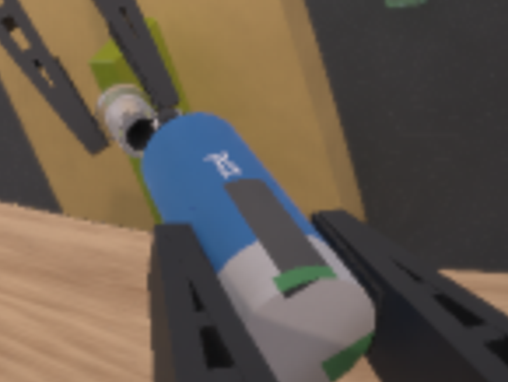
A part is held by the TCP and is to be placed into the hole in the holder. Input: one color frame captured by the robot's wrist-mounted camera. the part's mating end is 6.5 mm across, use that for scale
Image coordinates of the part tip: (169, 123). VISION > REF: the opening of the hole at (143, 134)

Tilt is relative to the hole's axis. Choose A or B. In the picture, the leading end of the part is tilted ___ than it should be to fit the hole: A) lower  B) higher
B

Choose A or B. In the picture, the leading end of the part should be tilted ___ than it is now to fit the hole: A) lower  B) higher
A
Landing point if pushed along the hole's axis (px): (157, 112)
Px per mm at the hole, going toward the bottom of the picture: 4.8

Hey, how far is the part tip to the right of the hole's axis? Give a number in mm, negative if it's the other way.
+2.9

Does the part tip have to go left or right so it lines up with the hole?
Left
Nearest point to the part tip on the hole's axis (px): (153, 147)

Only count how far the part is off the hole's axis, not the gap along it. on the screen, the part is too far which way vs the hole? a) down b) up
b

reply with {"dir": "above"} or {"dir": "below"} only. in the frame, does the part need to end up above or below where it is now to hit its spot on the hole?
{"dir": "below"}

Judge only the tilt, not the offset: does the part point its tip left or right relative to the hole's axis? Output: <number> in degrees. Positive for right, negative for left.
-1
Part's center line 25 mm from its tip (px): (203, 177)
